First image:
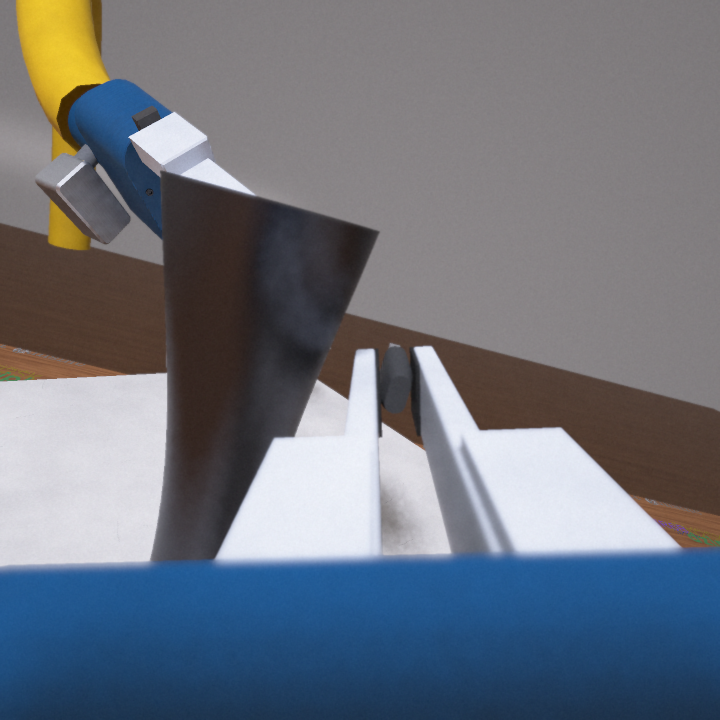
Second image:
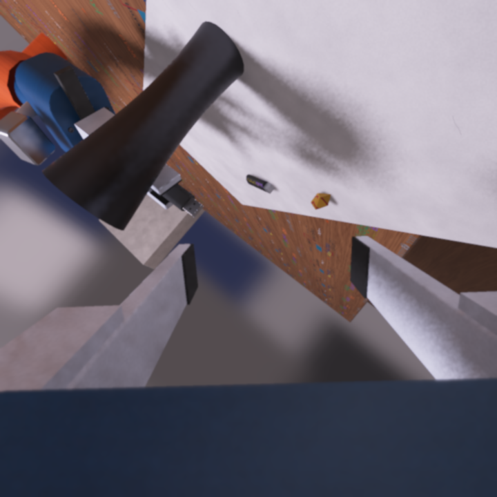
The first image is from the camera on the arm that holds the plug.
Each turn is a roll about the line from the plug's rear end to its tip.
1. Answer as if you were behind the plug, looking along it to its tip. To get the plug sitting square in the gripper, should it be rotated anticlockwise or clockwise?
anticlockwise

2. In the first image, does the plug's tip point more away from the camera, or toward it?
away
